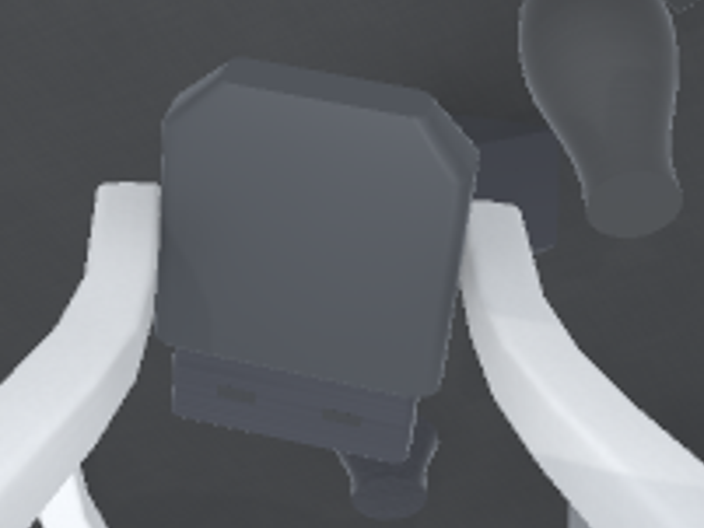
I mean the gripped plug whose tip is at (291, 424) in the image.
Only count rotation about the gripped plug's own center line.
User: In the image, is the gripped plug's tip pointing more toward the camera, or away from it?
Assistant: Away
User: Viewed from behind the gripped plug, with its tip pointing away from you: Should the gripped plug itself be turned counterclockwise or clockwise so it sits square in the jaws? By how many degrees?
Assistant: Counterclockwise, 15°
